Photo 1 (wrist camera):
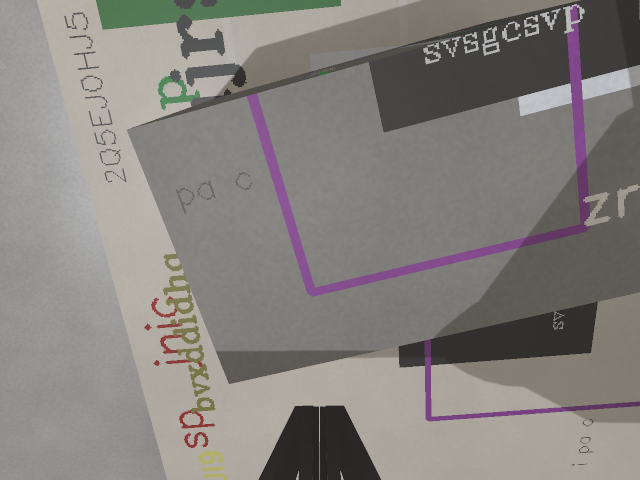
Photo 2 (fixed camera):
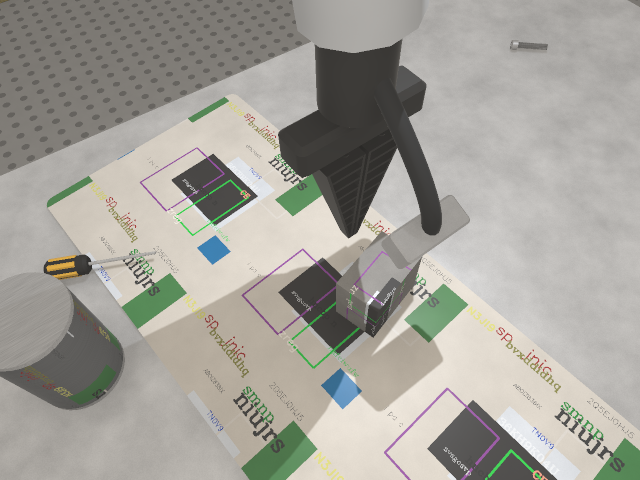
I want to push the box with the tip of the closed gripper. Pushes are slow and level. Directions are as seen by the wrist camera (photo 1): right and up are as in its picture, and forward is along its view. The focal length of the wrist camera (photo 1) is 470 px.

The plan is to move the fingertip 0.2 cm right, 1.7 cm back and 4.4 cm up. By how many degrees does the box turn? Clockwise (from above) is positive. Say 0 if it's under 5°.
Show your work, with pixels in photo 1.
The push goes from (319, 427) to (328, 234).
In photo 1, it goes mostly up.
The center of mass is at (379, 172). Projected to the push's height, it's at (384, 182).
The push's line passes left of the center of mass.
Pushing up, left of the center of mass, turns it clockwise.
Answer: 18
